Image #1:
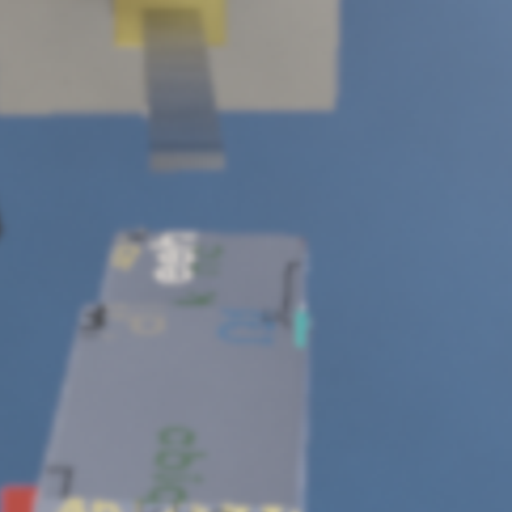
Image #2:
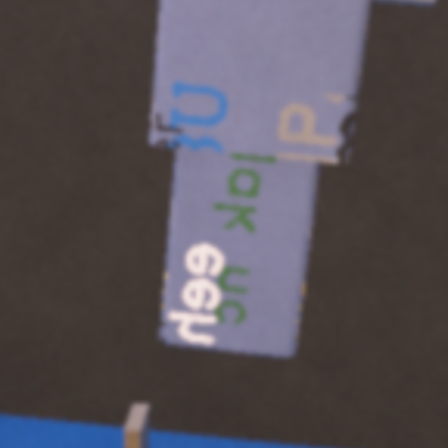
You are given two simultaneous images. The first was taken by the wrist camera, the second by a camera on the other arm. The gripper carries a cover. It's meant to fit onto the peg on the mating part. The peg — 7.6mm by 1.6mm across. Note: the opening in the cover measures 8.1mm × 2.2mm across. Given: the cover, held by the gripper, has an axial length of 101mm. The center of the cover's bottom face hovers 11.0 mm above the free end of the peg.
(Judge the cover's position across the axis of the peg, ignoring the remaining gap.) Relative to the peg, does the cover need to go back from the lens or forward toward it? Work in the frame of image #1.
Forward toward the lens, 9.7 mm.
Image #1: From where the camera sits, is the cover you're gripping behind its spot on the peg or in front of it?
Behind
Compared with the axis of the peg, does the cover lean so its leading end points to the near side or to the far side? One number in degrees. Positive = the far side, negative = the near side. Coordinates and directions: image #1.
-4
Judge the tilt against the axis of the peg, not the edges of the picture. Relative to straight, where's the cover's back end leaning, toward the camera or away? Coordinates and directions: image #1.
It's leaning away from the camera.
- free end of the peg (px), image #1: (187, 162)
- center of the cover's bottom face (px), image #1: (209, 290)
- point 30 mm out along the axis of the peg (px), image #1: (200, 275)
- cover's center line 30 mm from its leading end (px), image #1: (187, 453)
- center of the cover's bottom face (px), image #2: (232, 312)
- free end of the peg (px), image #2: (137, 416)
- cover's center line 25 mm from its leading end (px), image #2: (259, 68)
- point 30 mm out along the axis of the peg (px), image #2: (135, 127)
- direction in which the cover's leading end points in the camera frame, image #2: [-0.04, 0.90, 0.43]
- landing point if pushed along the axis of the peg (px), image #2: (231, 414)
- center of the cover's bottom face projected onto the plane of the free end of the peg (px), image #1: (204, 249)
